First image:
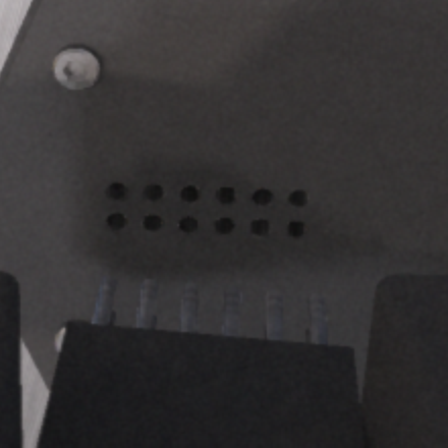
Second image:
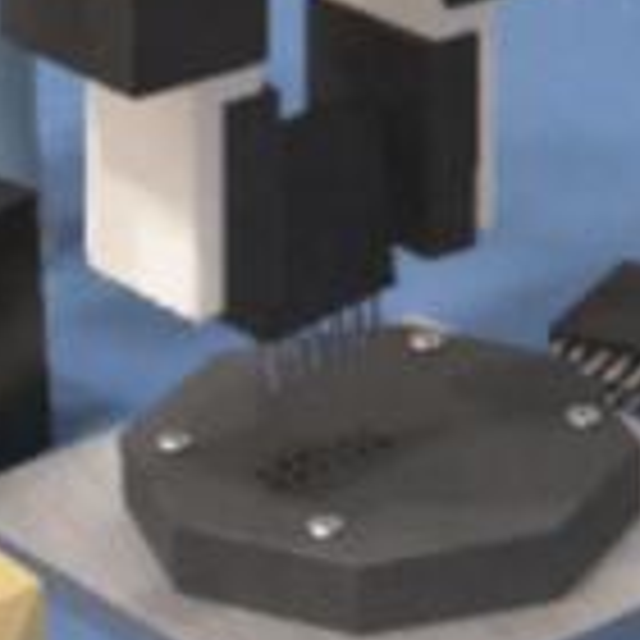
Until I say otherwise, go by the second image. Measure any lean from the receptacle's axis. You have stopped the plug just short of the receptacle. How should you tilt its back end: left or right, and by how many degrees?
Right, 3°

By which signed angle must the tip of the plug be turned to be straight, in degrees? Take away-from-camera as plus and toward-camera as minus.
-2°
